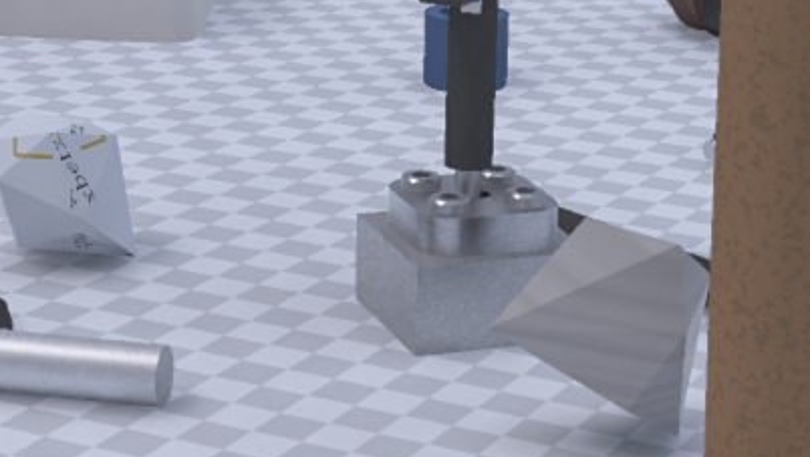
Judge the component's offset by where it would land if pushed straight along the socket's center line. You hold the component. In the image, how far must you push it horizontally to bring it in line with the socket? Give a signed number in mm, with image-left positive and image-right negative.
-1.6 mm
